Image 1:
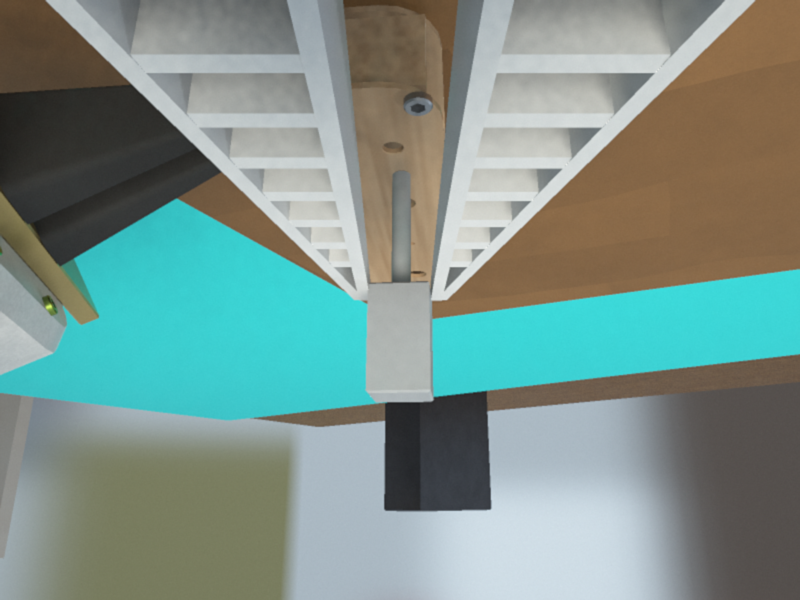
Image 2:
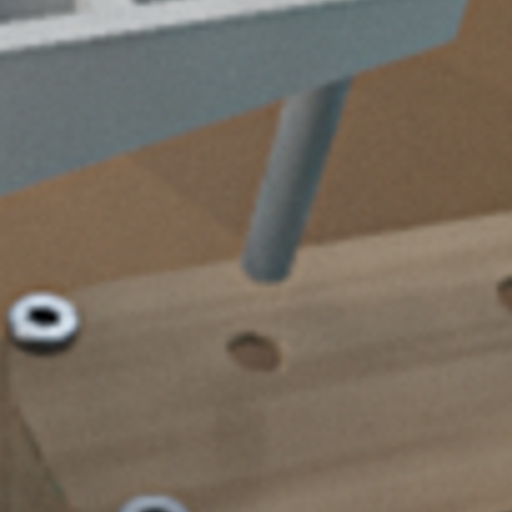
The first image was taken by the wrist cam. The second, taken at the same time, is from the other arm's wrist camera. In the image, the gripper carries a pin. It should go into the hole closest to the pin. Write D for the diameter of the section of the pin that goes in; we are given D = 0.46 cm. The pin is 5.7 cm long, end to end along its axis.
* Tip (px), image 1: (401, 174)
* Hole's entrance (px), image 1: (392, 148)
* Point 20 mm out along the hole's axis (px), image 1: (392, 219)
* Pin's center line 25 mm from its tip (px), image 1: (401, 266)
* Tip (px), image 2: (263, 271)
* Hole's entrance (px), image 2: (257, 351)
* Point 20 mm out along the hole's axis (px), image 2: (315, 168)
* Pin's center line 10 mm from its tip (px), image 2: (292, 177)
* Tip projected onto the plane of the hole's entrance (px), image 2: (244, 336)
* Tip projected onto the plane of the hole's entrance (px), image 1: (401, 147)
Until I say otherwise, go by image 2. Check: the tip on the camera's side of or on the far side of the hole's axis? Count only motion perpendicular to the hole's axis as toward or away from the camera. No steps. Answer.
Far side
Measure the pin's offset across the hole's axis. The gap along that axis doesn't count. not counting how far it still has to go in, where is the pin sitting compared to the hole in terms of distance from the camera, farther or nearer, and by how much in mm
farther, 1.6 mm
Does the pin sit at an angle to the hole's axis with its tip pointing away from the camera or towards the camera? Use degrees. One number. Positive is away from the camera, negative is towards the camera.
0
